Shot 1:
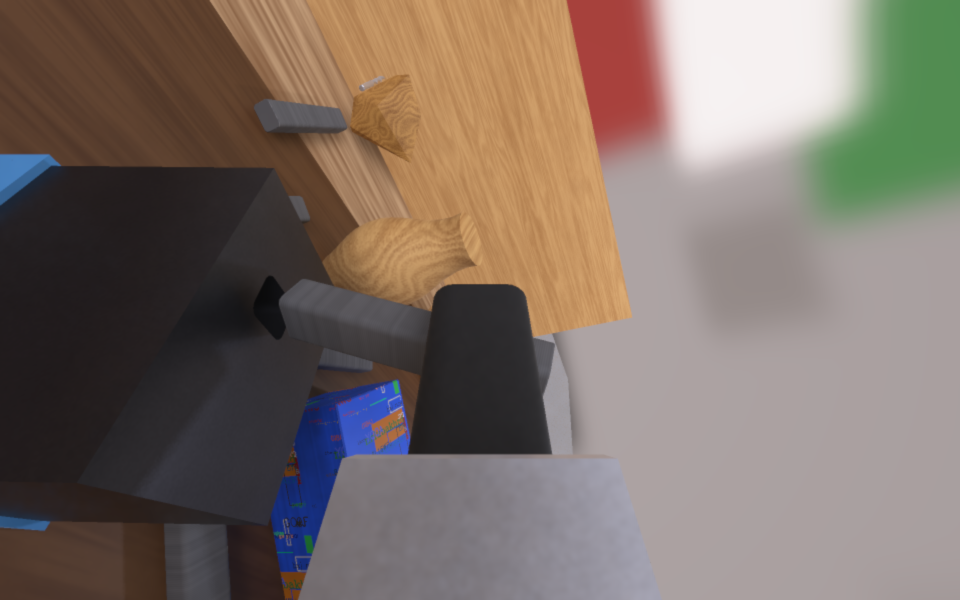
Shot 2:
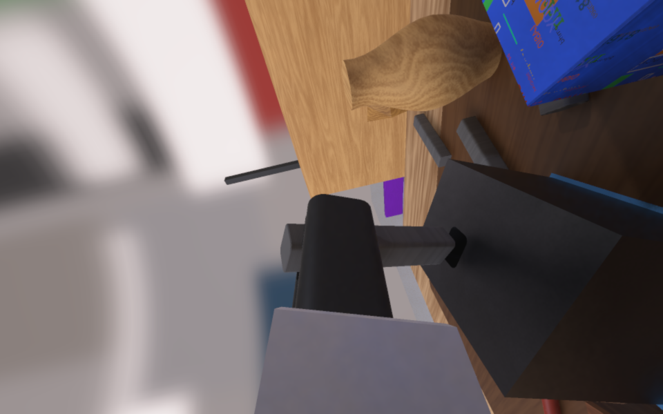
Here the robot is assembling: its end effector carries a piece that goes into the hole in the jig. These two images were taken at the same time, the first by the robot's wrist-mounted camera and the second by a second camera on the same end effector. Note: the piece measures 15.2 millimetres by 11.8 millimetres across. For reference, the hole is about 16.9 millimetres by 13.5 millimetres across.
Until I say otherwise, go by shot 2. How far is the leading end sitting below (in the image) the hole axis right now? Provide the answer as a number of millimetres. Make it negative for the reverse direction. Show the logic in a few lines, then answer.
Leading end at (440, 245), hole at (453, 247)
Gap along the axis ≈ 6.6 mm
Pushed straight in, it lands at (453, 247)
Its miss has a component of 0.2 px down in the image
Scale that way ≈ 2.17 px/mm
Offset = 0.2 / 2.17 = 0.1 mm
Answer: 0.1

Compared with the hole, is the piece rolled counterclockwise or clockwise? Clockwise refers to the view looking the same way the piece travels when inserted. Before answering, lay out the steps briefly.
Across its leading end, its midline runs from (433, 236) to (447, 255)
Matched to the hole, that would run from (431, 238) to (449, 252)
So it's rolled about 15° clockwise
Answer: clockwise

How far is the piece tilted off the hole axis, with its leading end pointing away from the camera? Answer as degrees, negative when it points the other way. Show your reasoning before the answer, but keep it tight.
If it were straight, the piece would be seen about 58° from end-on
It's seen about 44° from end-on
Its tail end leans 58 - 44 = 14° towards the camera, so its leading end points away from the camera
Answer: 14
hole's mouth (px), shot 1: (274, 308)
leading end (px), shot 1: (297, 308)
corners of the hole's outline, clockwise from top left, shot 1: (269, 270), (294, 306), (279, 344), (249, 310)
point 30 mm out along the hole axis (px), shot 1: (379, 309)
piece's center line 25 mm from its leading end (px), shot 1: (378, 330)
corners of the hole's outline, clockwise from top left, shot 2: (452, 224), (469, 238), (454, 271), (440, 254)
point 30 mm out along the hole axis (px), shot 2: (391, 238)
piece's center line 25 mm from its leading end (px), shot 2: (395, 246)
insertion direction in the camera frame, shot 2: [0.98, 0.14, 0.13]
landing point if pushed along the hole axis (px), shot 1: (274, 308)

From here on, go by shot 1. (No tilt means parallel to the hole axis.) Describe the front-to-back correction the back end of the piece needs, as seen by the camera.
Leaning away from the camera
